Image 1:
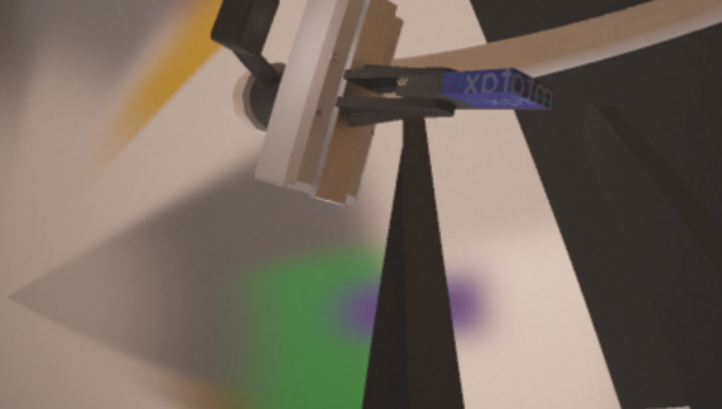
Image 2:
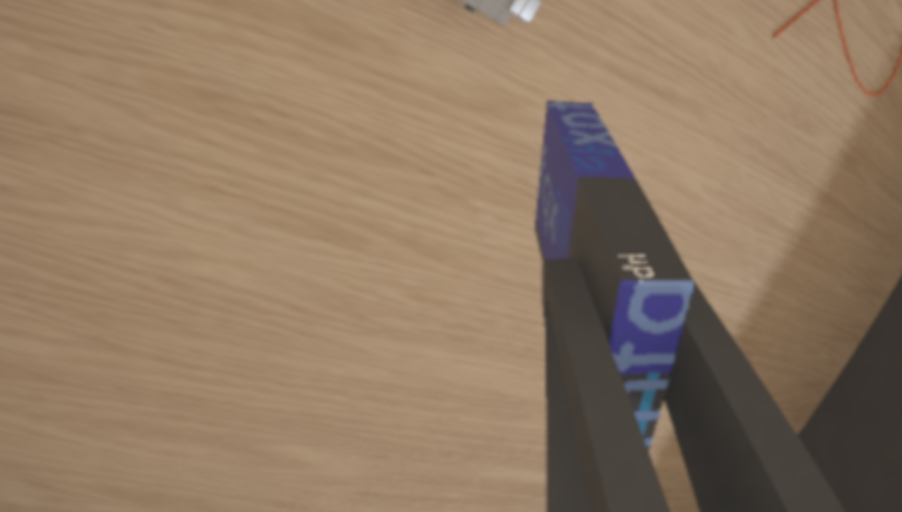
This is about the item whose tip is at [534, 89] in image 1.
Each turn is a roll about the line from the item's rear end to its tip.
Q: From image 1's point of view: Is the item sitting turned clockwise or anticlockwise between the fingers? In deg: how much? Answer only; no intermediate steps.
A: Anticlockwise, 5°
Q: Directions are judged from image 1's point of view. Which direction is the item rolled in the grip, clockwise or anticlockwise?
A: Anticlockwise
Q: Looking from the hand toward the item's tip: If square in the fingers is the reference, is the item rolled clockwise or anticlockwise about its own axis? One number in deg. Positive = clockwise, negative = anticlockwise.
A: +5
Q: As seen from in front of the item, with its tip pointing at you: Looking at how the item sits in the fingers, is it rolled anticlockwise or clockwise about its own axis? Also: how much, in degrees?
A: Anticlockwise, 5°
